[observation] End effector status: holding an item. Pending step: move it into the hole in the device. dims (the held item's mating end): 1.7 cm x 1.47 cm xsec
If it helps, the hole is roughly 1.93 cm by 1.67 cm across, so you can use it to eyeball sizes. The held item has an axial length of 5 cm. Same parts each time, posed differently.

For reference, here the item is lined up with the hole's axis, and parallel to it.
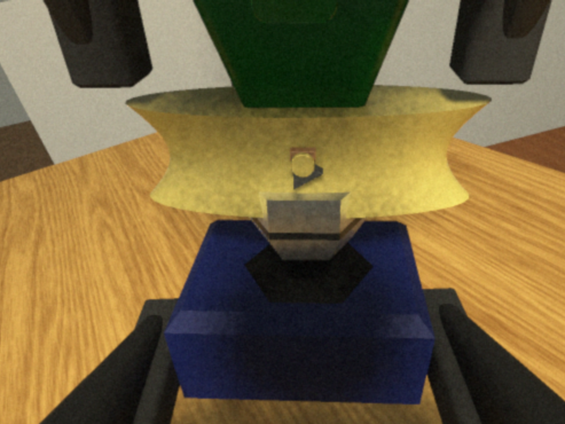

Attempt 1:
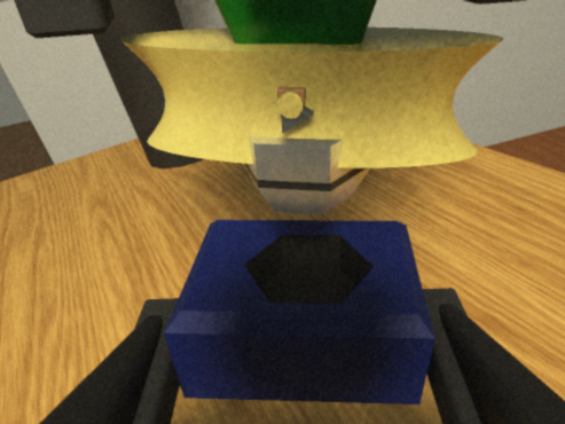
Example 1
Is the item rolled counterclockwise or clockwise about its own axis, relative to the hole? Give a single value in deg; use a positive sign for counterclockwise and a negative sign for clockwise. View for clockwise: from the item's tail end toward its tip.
-7
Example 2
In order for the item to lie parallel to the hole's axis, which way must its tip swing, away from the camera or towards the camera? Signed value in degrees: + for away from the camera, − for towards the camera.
-1
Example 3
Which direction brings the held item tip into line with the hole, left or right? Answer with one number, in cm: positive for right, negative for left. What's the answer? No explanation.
+0.02
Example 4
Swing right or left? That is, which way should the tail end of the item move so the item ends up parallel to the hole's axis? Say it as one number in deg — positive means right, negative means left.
+1
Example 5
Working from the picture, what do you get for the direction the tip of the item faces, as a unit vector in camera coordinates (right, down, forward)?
[0.03, 0.78, 0.63]

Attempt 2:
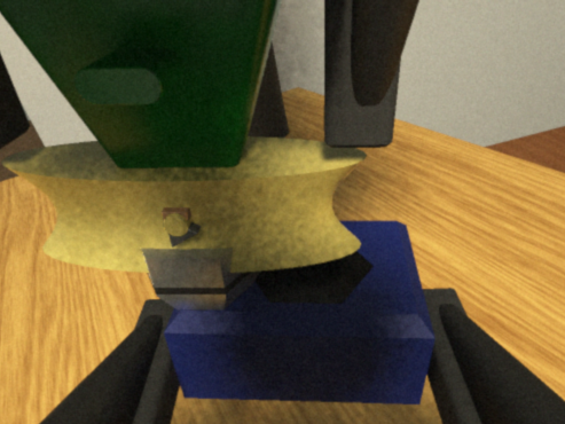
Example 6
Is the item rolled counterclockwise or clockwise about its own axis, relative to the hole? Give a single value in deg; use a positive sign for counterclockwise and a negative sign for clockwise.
+1
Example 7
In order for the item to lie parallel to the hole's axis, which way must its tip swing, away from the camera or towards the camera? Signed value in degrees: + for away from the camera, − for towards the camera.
0
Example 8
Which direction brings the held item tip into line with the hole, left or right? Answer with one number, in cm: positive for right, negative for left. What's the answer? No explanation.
+1.45
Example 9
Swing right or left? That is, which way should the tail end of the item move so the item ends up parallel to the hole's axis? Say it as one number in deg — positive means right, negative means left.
0
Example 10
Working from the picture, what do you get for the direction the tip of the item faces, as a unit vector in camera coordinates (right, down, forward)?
[0.02, 0.79, 0.62]

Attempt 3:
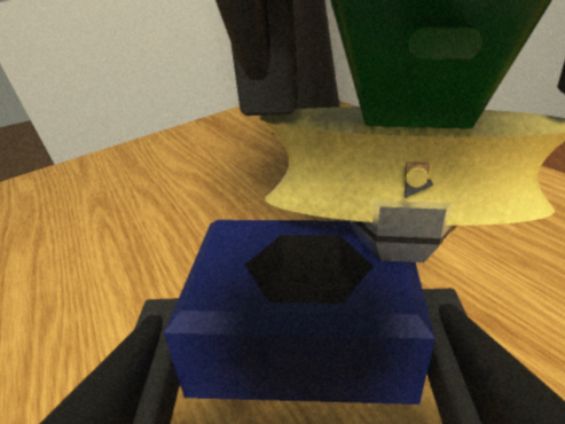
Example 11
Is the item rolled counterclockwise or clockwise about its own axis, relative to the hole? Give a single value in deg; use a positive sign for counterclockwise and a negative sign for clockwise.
-3
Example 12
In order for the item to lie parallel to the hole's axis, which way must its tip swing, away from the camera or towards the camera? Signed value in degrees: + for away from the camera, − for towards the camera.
+2
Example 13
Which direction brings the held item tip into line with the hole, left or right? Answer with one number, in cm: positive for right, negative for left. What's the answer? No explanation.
-1.36
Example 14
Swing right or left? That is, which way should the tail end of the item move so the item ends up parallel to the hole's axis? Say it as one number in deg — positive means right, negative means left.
0
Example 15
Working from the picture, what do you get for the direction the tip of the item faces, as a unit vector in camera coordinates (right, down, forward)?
[0.01, 0.81, 0.59]
